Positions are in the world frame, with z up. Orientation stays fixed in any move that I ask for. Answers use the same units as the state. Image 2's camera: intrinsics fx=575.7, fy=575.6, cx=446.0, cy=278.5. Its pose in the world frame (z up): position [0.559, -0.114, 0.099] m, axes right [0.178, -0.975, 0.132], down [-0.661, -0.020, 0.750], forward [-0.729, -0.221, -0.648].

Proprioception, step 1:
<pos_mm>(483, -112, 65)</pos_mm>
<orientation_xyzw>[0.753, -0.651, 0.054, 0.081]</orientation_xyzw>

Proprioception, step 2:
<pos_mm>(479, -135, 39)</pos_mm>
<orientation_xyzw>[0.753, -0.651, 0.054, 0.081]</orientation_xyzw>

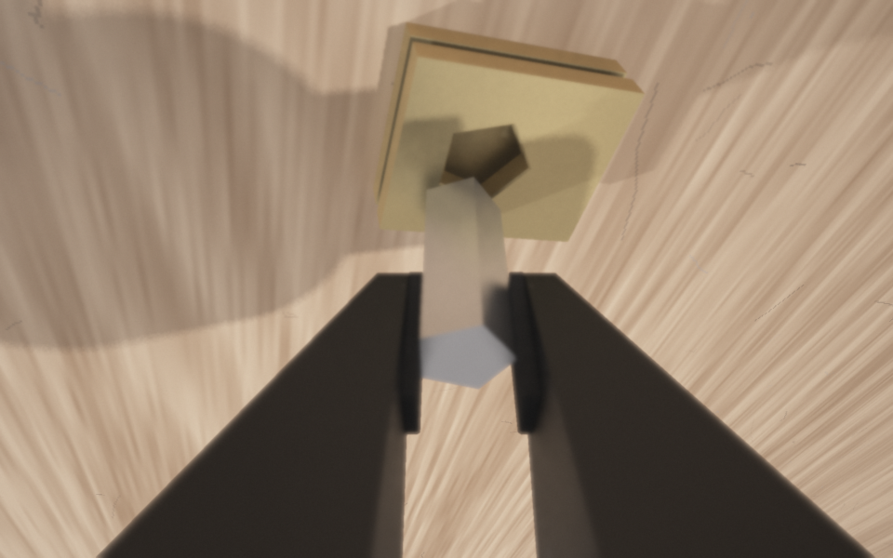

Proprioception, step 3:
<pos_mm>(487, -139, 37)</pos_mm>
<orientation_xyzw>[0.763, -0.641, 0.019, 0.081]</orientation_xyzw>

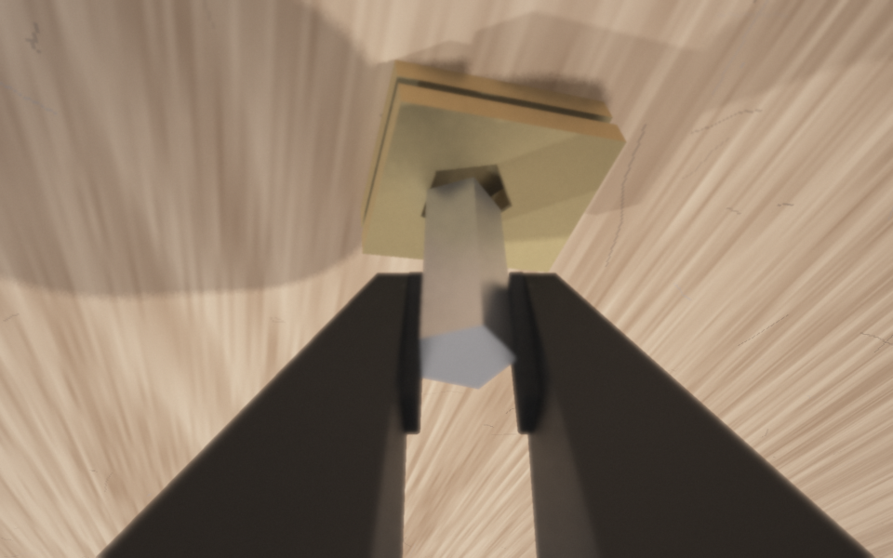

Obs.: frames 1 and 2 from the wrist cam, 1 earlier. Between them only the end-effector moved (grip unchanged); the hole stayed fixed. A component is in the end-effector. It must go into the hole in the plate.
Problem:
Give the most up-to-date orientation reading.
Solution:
[0.763, -0.641, 0.019, 0.081]
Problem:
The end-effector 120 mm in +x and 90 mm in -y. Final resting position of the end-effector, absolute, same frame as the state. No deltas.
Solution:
(607, -229, 37)
